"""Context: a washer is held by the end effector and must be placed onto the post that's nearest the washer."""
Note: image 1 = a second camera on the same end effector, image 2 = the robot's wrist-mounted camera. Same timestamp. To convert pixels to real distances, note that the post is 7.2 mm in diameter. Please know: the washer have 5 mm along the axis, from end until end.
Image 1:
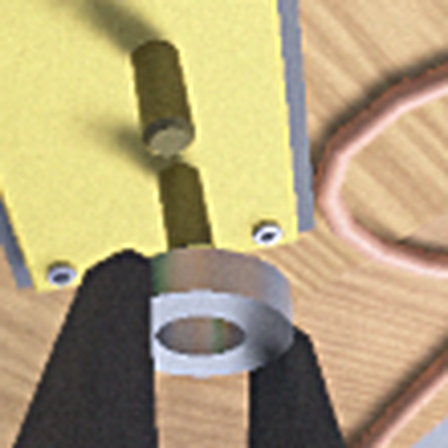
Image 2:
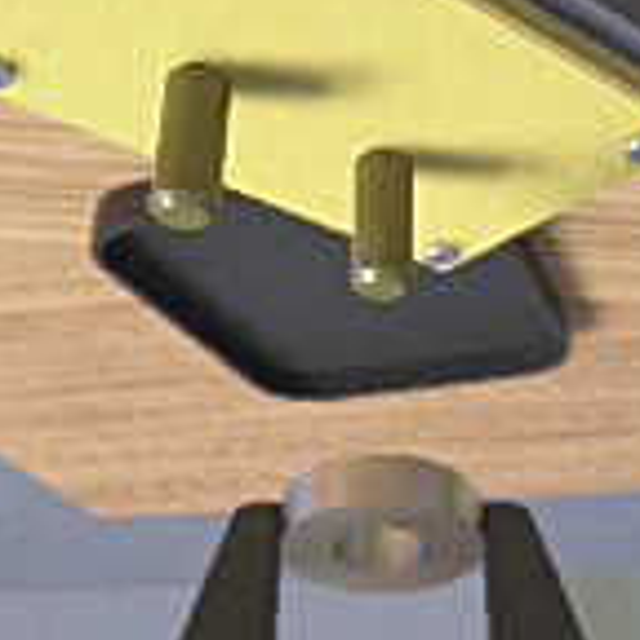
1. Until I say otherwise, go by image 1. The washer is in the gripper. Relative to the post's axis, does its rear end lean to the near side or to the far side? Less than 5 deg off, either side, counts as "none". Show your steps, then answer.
Leading end at (200,291)
10 mm back along its center line: (200,379)
If it were straight, that would be at (215,370)
The difference has a component of 7.1 px to the far side
At about 5.28 px/mm, that's 7.1 / 5.28 = 1.3 mm
Its rear end leans asin(1.3 / 10) = 7° that way, so its leading end points to the near side
Final answer: Far side
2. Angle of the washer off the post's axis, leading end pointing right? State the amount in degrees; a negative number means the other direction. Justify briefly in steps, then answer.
Leading end at (200,291)
10 mm back along its center line: (200,379)
If it were straight, that would be at (215,370)
The difference has a component of 15.8 px left
At about 9.53 px/mm, that's 15.8 / 9.53 = 1.7 mm
Its rear end leans asin(1.7 / 10) = 10° that way, so its leading end points right
Final answer: 10
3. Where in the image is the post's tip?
(170,142)
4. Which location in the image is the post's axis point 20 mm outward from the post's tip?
(192,266)
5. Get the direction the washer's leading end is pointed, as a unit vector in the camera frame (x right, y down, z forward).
[0.00, -0.73, 0.68]
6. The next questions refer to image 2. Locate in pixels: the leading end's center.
(382,502)
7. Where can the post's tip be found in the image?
(382,290)
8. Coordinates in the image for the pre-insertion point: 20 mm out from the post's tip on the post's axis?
(382,463)
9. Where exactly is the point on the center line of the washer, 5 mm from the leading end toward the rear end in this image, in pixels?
(382,548)
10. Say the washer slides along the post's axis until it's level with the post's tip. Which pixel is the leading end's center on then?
(383,292)
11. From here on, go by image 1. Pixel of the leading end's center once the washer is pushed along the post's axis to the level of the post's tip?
(173,139)
